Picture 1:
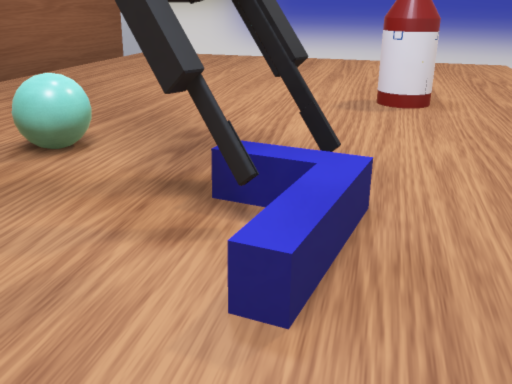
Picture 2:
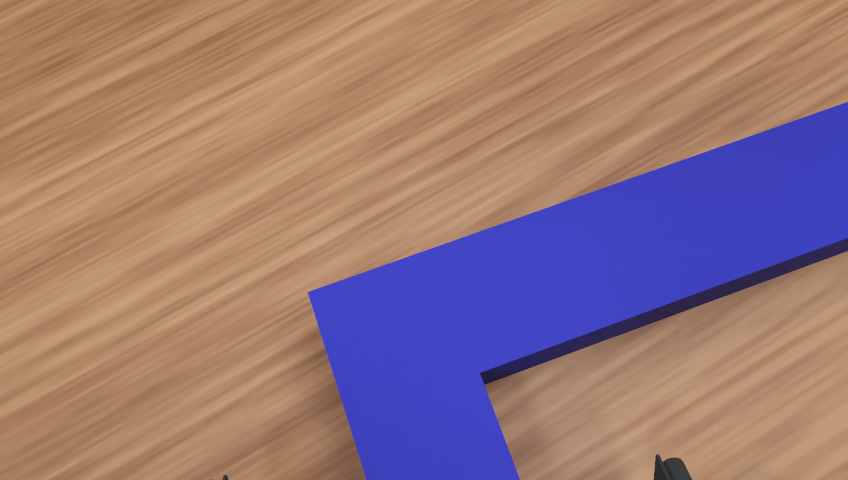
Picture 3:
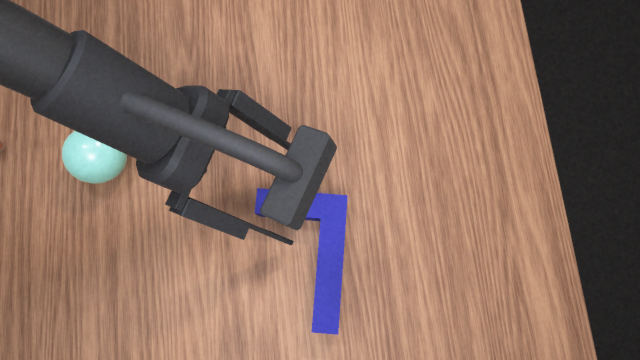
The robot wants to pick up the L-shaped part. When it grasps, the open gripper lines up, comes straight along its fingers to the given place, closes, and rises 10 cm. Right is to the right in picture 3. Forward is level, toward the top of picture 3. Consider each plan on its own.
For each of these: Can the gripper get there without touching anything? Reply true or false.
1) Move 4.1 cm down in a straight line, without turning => false
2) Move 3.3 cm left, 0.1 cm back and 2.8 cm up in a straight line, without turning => true
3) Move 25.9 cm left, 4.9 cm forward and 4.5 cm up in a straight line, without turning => true
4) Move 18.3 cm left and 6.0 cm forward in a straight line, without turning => false
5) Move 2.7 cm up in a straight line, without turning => true
